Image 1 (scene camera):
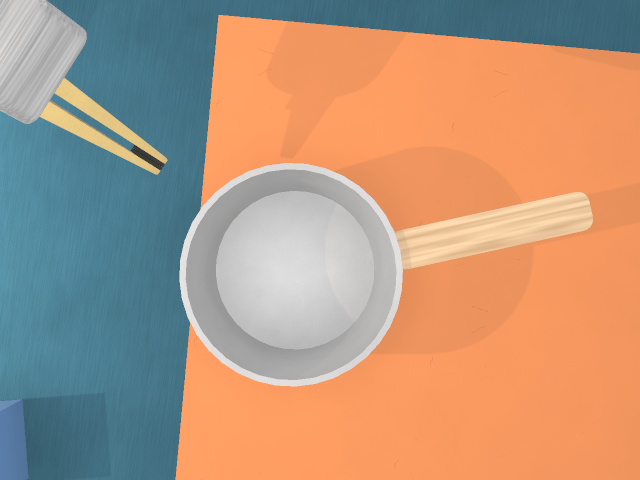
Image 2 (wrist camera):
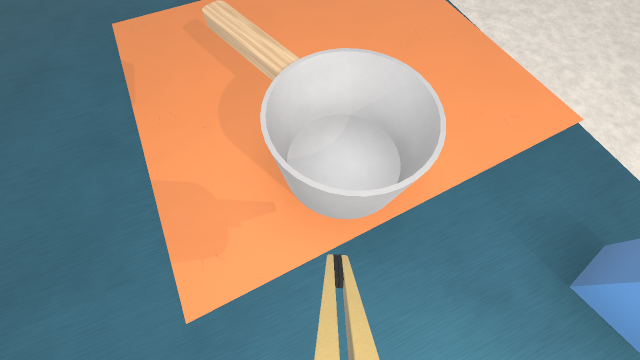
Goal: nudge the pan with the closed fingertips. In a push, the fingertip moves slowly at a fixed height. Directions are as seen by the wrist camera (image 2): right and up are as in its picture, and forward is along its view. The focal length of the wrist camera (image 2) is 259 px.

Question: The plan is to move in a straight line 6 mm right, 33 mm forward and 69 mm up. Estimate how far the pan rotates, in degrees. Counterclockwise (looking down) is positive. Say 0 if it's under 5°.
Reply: 0

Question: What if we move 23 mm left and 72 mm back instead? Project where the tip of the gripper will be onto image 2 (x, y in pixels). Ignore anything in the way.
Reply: (266, 343)

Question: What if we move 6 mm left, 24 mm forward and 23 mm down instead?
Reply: (324, 283)

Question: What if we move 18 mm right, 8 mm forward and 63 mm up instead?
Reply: (367, 143)

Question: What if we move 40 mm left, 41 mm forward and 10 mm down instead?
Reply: (276, 254)

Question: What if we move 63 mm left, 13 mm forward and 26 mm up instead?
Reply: (228, 208)

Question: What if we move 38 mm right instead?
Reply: (407, 258)

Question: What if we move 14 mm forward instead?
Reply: (335, 251)

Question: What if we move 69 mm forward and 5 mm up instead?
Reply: (331, 226)
